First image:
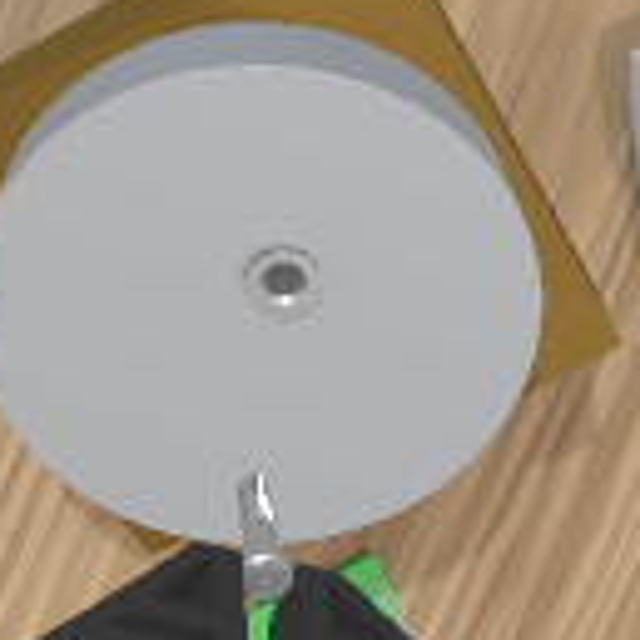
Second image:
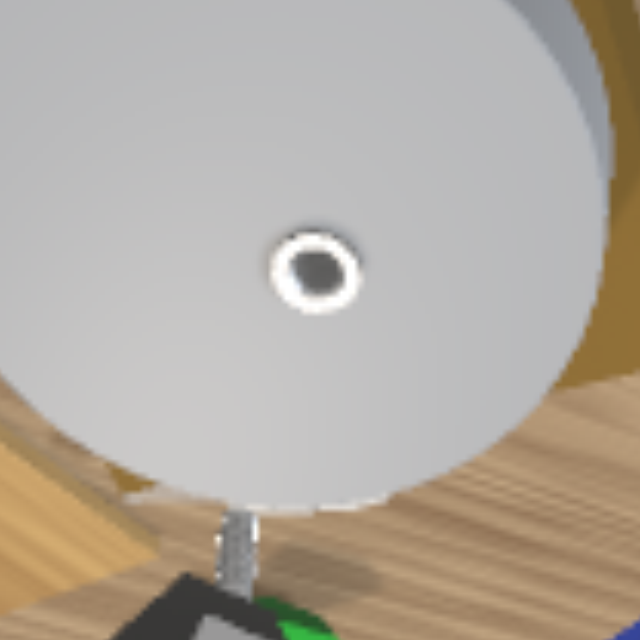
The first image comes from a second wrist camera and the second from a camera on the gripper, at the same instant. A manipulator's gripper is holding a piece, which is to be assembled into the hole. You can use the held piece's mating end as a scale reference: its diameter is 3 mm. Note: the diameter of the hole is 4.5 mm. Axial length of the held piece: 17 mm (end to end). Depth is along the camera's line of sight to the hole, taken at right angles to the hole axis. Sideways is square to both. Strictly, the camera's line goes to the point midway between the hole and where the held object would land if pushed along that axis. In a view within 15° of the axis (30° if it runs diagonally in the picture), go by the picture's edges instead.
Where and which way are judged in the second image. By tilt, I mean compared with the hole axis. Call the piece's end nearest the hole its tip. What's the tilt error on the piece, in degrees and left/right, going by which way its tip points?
8° left

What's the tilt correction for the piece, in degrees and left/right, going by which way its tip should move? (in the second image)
8° right

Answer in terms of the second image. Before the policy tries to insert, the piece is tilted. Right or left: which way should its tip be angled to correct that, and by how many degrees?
Right, 8 degrees

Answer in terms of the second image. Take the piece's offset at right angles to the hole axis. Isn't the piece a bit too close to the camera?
Yes

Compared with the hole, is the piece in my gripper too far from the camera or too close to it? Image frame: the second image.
It's too close to the camera.
